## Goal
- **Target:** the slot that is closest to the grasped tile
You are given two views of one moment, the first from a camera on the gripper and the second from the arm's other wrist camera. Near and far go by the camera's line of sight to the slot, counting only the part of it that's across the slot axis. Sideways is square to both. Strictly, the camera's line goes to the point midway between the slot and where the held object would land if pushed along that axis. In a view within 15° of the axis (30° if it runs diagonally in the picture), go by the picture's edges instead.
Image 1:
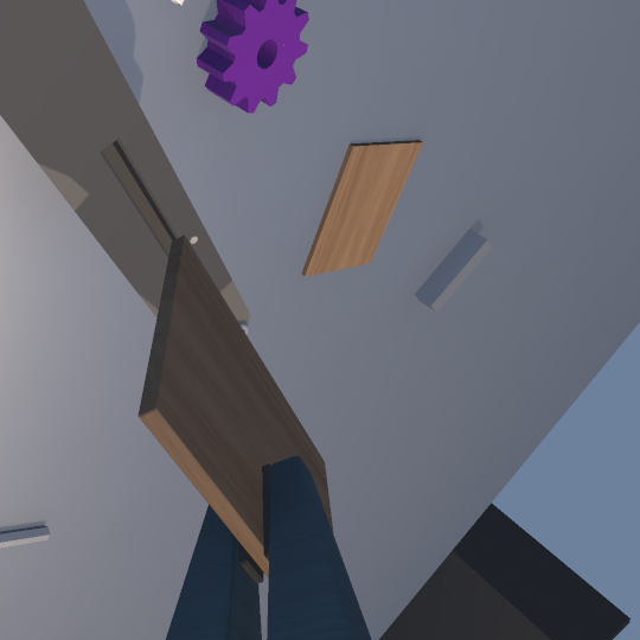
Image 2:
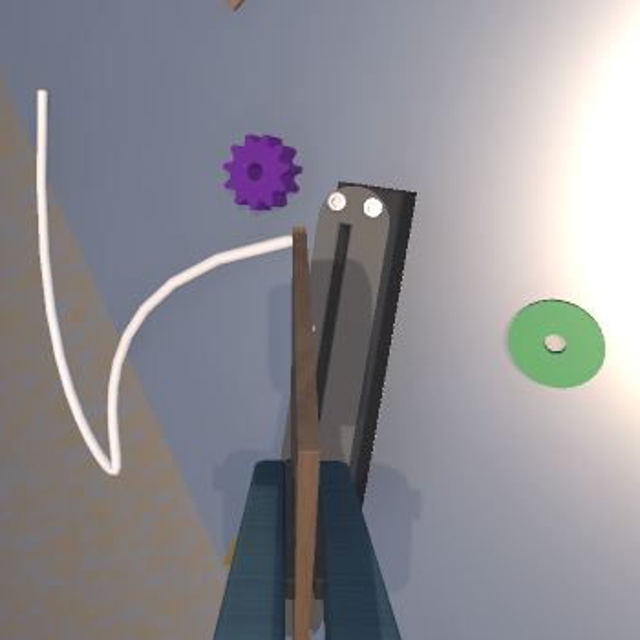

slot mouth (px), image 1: (175, 252)
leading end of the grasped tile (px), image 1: (257, 364)
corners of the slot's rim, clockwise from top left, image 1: (103, 152), (117, 141), (225, 320), (215, 327)
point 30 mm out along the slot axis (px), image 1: (235, 336)
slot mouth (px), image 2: (327, 331)
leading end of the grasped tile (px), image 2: (297, 340)
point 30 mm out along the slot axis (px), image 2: (301, 359)
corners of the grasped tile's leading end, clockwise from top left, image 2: (292, 226), (306, 226), (301, 428), (290, 428)
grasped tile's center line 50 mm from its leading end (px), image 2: (303, 551)
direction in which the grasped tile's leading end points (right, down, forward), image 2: [0.02, -0.52, 0.85]
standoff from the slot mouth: 0.0353 m
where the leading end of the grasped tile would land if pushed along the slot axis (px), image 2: (328, 311)
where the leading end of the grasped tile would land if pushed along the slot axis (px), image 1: (187, 265)
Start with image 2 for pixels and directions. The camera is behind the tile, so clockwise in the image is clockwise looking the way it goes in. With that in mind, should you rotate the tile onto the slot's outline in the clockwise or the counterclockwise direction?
Rotate it in the clockwise direction.
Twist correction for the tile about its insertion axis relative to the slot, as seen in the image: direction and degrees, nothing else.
clockwise 4°
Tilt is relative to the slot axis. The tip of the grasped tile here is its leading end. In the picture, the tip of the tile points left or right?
left
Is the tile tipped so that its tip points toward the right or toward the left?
Its tip points toward the left.
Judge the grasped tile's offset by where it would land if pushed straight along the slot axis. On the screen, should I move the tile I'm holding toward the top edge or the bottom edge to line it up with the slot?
bottom
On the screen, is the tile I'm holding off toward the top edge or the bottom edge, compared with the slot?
top
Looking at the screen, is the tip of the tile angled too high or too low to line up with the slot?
Too high
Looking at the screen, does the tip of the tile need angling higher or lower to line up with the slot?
Lower
